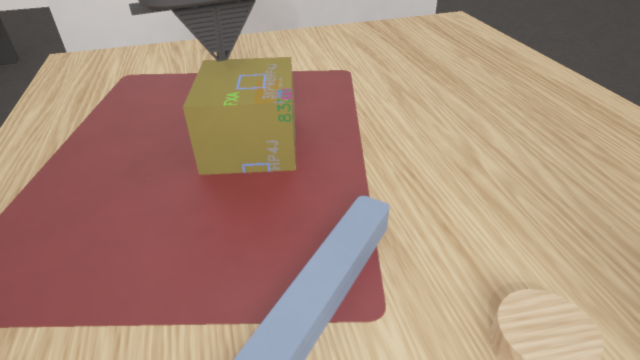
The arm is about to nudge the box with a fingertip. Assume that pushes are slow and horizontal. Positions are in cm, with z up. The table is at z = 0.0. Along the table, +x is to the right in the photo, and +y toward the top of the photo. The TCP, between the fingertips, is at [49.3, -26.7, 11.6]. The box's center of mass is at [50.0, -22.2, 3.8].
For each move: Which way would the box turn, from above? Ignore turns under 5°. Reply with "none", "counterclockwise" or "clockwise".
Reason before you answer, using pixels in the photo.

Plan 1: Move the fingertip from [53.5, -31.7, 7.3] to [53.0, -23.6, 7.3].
Center of mass: [247, 112]
Path: [268, 129] to [272, 88]
Looking along the push, its line passes 3.0 cm right of the center of mass.
Pushing on the right turns it counterclockwise.
Answer: counterclockwise
